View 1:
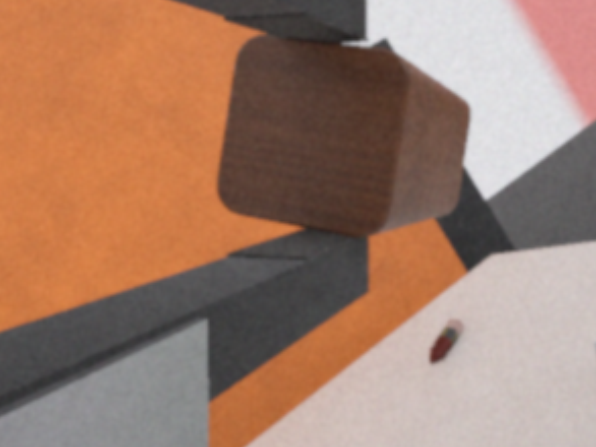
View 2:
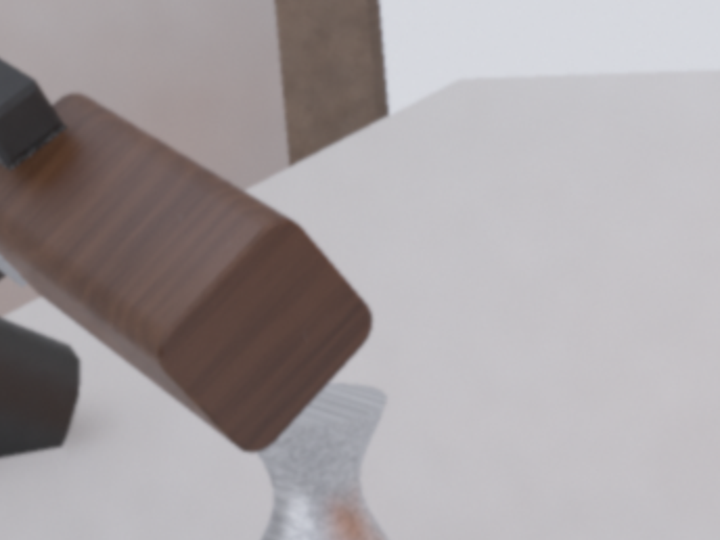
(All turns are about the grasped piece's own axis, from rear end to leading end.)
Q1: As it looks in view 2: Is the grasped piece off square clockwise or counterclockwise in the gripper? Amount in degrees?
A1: counterclockwise, 9°
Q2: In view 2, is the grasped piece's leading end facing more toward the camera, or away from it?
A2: toward
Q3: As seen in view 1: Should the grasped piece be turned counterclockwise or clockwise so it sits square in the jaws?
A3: counterclockwise
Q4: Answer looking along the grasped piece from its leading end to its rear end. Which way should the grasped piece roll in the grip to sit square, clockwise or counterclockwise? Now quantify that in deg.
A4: clockwise, 9°
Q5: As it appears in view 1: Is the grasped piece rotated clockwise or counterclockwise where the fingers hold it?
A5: clockwise
